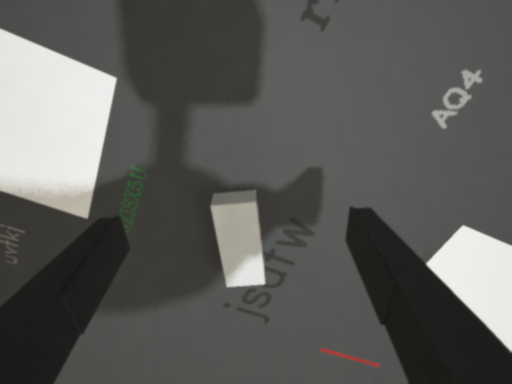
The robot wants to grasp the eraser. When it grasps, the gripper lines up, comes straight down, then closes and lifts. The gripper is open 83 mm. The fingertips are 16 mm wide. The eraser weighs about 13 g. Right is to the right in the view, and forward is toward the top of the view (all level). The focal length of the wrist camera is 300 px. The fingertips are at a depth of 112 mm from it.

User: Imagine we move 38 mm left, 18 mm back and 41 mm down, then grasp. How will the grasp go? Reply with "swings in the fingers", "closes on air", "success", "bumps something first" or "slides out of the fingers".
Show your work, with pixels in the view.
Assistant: Open fingertips: [89, 211] and [247, 205]
Their height above the table: 8 mm
Way in: a finger hits the eraser at [250, 222].
Answer: bumps something first

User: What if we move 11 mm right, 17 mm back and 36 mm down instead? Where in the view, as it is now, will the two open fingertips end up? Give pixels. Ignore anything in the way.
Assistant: [181, 215] and [345, 209]

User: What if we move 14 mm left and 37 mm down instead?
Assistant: [125, 186] and [297, 179]

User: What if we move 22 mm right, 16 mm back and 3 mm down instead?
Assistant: [189, 260] and [393, 252]

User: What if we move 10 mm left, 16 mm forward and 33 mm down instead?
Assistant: [121, 157] and [308, 149]

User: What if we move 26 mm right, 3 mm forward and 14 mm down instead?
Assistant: [200, 207] and [403, 199]

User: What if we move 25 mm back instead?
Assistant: [138, 280] and [338, 273]
